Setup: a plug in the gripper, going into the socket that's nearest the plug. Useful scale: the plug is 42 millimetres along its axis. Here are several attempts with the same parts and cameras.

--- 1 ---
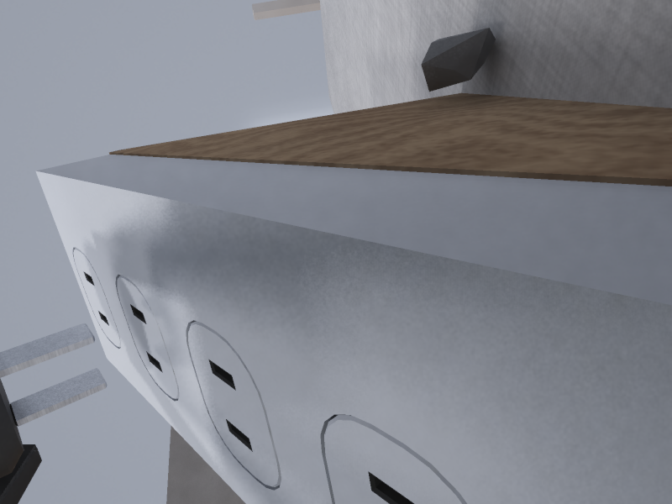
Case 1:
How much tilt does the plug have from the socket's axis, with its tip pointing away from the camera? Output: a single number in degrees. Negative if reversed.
-1
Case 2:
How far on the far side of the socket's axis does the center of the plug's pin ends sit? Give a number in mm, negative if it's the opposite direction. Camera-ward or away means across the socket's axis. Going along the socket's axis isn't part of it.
4.0
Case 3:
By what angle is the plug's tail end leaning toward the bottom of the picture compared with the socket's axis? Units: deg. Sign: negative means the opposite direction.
-4
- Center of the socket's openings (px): [146, 338]
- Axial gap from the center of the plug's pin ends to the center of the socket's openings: 9.8 mm

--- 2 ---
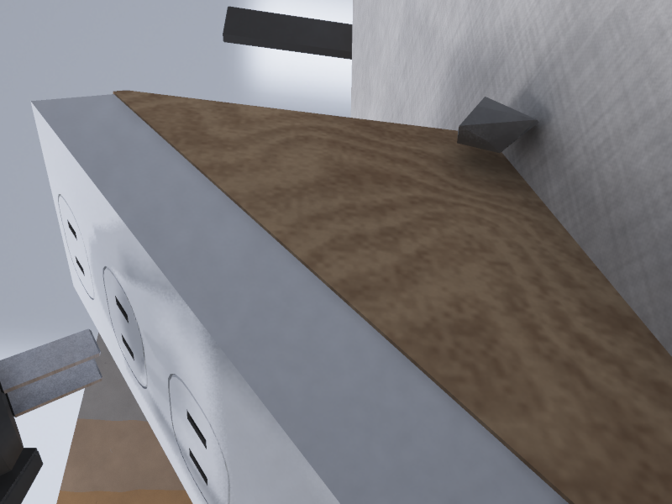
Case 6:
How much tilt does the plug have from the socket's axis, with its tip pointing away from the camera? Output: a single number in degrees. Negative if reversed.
0
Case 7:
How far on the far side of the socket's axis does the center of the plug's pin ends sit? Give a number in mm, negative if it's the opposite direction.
-3.7
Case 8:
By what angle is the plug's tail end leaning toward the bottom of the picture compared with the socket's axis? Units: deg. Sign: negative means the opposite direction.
0
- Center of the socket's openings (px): [124, 328]
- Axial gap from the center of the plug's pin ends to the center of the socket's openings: 7.8 mm

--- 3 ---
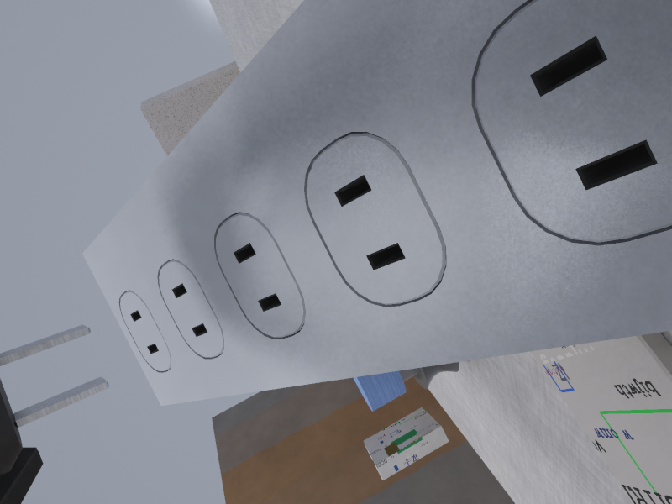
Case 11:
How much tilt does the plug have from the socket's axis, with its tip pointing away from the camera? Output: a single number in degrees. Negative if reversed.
-9
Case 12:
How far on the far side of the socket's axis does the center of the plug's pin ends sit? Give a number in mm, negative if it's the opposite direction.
-12.7
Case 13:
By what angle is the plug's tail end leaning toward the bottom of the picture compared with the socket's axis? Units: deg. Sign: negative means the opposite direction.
-6
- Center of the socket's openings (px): [189, 310]
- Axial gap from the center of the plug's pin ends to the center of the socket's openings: 30.2 mm

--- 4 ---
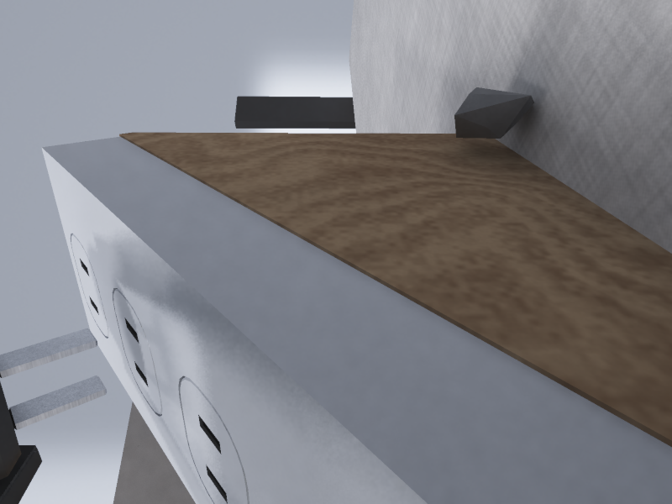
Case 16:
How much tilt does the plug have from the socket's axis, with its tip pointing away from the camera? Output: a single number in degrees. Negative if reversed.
2
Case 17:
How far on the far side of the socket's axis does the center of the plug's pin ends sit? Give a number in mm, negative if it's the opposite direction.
1.4
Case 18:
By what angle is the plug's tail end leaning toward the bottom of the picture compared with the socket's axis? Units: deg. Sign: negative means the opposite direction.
-3
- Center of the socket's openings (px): [136, 352]
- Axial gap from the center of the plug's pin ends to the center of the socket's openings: 7.7 mm

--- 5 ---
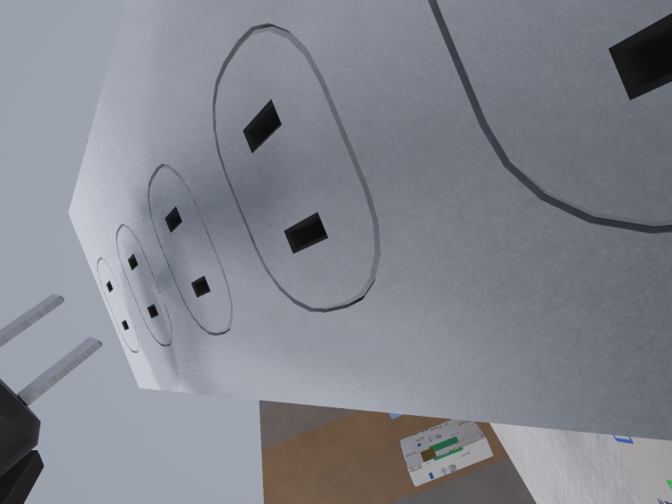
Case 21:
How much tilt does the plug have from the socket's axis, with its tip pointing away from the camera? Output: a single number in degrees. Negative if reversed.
2
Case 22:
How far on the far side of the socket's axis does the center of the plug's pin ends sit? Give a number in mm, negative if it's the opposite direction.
-1.5
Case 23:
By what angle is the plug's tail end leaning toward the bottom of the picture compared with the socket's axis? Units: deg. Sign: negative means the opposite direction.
19
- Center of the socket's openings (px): [142, 286]
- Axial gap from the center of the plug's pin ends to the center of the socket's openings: 15.2 mm

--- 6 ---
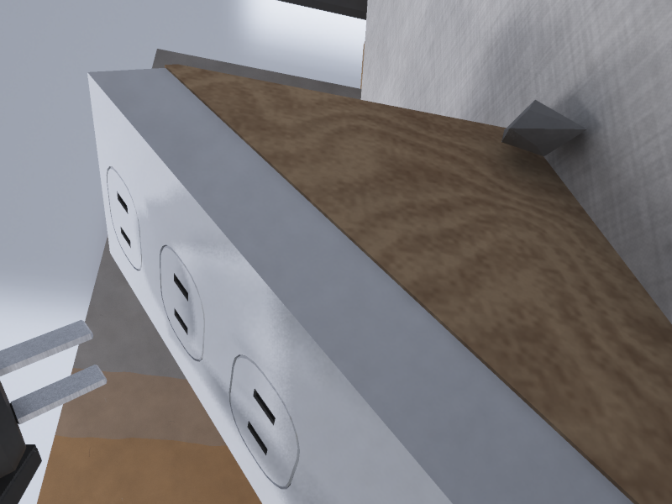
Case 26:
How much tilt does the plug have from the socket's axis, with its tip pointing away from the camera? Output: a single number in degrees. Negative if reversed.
1
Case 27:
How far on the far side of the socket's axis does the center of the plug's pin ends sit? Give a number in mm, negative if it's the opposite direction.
-0.6
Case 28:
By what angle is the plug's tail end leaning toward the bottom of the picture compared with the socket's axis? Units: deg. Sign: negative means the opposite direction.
2
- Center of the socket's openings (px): [180, 304]
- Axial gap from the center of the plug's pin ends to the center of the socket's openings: 21.2 mm

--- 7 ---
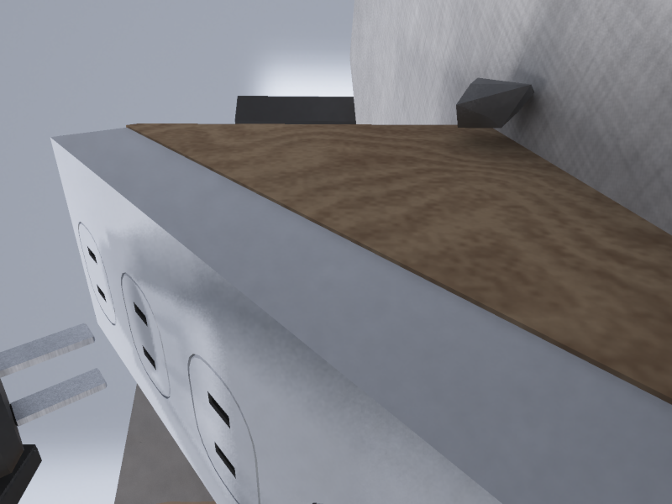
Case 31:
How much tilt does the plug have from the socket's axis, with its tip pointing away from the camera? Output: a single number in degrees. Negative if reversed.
0
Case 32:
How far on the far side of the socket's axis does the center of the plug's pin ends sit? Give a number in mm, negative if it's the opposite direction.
0.0
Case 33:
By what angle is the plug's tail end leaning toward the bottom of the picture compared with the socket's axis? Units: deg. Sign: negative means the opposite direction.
0
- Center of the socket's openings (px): [144, 336]
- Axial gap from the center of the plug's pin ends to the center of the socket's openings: 10.6 mm

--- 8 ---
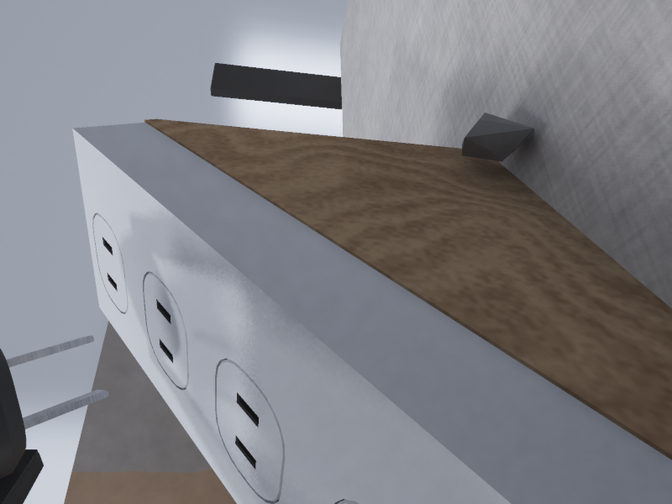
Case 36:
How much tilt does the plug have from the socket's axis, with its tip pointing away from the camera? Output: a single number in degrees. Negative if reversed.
7
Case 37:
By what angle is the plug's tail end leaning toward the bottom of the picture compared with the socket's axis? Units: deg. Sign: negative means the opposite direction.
-2
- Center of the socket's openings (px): [164, 331]
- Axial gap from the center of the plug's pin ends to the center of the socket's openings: 16.7 mm
